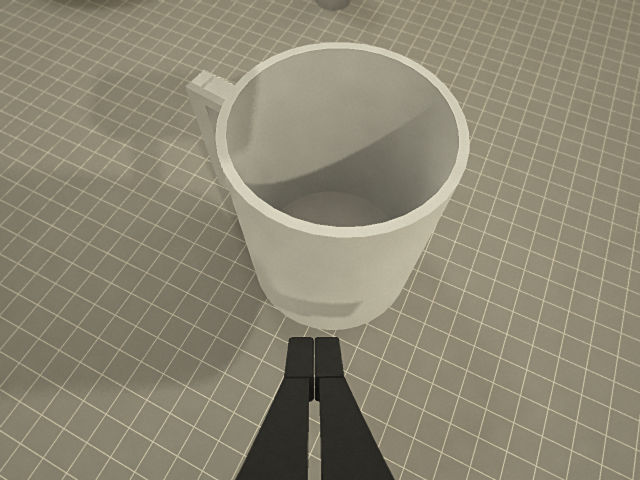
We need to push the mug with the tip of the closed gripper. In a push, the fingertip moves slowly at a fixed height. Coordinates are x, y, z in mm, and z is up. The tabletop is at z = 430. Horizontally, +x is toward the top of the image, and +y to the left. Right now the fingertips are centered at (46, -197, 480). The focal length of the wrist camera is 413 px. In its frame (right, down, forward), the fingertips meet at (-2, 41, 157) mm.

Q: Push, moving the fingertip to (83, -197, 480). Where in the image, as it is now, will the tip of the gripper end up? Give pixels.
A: (314, 261)

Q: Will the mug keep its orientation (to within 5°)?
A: Yes.

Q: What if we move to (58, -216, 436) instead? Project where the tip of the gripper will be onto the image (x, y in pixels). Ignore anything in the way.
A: (353, 344)

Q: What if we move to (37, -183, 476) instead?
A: (278, 375)

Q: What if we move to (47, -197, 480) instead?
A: (314, 346)

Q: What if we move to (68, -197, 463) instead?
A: (314, 306)

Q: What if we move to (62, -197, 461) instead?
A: (314, 321)

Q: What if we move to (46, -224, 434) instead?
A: (372, 369)
